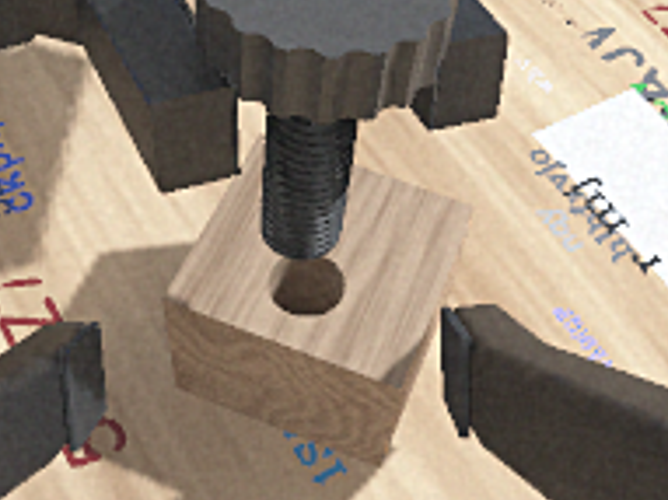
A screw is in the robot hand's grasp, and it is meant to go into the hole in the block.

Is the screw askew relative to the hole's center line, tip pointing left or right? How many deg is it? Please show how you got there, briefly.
Tip at (300, 229)
30 mm back along its center line: (315, 88)
If it were straight, that would be at (309, 82)
The difference has a component of 6.7 px right
At about 8.22 px/mm, that's 6.7 / 8.22 = 0.8 mm
Its upper end leans asin(0.8 / 30) = 2° that way, so its tip points left
Final answer: Left, 2°
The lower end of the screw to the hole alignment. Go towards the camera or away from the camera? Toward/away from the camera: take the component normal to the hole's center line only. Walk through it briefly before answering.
Tip at (300, 229), hole at (306, 283)
Gap along the axis ≈ 19.9 mm
Pushed straight in, it lands at (296, 303)
Its miss has a component of 20.0 px towards the camera
Scale that way ≈ 5.16 px/mm
Offset = 20.0 / 5.16 = 3.9 mm
Final answer: Away
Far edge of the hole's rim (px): (308, 252)
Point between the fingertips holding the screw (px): (338, 109)
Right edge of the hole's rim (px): (345, 286)
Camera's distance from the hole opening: 16.7 cm
